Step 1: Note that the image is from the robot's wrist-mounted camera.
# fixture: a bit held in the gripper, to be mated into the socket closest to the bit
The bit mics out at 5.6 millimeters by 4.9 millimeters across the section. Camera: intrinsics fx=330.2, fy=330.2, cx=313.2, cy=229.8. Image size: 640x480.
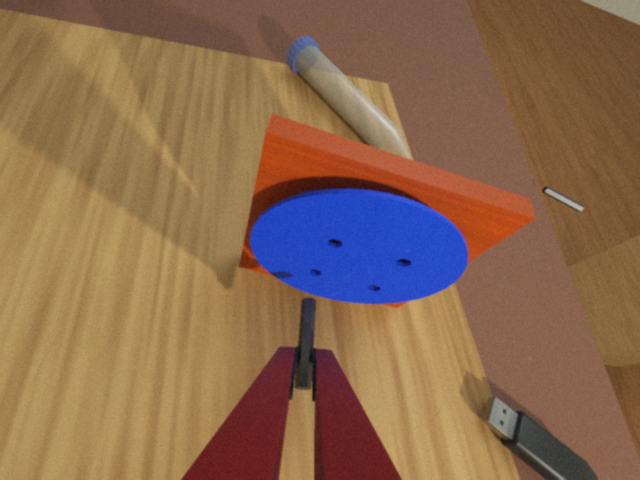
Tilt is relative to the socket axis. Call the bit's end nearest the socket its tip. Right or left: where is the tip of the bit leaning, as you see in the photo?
left
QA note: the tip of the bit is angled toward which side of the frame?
Left
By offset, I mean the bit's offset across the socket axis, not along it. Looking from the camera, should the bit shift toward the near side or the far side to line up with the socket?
Near side
